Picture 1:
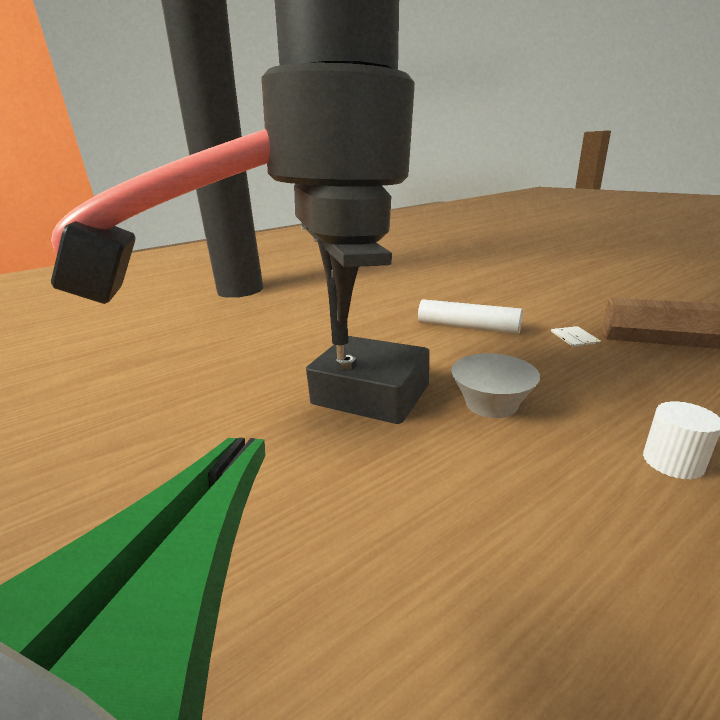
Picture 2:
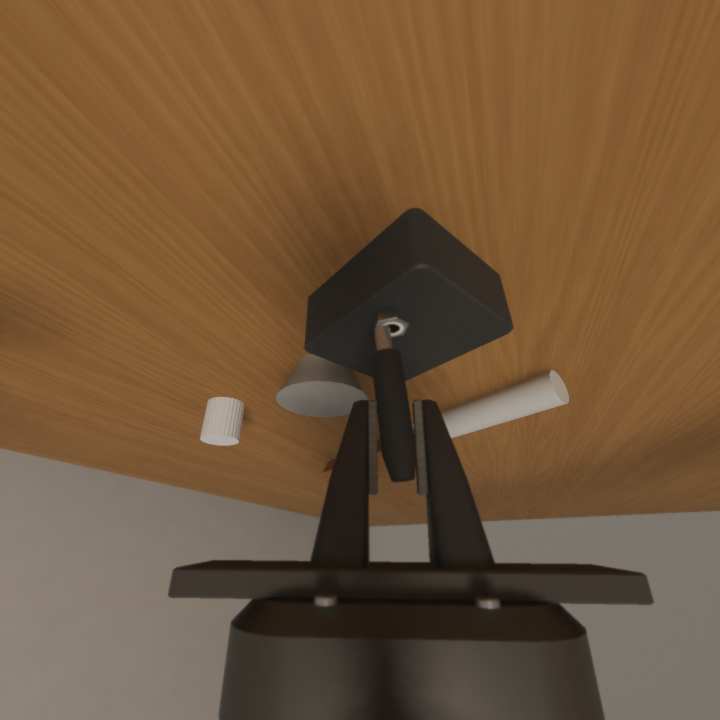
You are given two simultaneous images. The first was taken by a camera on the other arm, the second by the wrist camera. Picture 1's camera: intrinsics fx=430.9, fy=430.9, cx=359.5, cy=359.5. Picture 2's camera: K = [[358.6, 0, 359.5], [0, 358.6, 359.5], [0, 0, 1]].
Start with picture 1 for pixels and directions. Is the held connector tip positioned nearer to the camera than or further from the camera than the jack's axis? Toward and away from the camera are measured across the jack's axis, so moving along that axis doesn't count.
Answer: nearer
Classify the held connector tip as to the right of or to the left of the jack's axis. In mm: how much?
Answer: left, 2.7 mm
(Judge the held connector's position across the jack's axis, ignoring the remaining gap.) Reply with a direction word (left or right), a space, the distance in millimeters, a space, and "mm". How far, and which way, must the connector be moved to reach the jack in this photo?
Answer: right 2.7 mm
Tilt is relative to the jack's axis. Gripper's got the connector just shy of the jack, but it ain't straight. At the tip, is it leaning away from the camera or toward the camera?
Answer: Toward
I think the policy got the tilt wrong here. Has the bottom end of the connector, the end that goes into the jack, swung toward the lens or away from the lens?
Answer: toward
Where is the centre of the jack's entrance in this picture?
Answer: x=345, y=358
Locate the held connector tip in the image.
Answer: x=341, y=359
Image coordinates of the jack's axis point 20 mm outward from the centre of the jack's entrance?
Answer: x=343, y=329
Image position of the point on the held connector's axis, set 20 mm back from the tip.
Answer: x=339, y=328
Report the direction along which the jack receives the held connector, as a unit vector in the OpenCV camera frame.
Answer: [0.05, 0.89, 0.45]
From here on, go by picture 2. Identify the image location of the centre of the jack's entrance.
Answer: x=391, y=328
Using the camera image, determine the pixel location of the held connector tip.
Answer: x=381, y=328
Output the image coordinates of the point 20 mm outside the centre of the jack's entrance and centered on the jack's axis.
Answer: x=394, y=379
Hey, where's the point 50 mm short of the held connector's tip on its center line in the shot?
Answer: x=402, y=479
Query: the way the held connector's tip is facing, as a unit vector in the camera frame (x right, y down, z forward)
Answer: [-0.09, -0.88, 0.47]
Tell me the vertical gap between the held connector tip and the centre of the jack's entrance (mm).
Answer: 2.0 mm
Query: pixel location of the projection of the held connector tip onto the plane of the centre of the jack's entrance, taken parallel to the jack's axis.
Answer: x=381, y=323
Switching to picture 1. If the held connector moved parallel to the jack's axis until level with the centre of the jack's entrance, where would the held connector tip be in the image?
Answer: x=341, y=362
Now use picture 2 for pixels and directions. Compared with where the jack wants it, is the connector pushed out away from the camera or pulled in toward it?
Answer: Pulled in
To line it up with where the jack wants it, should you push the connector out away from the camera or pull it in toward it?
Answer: Push out
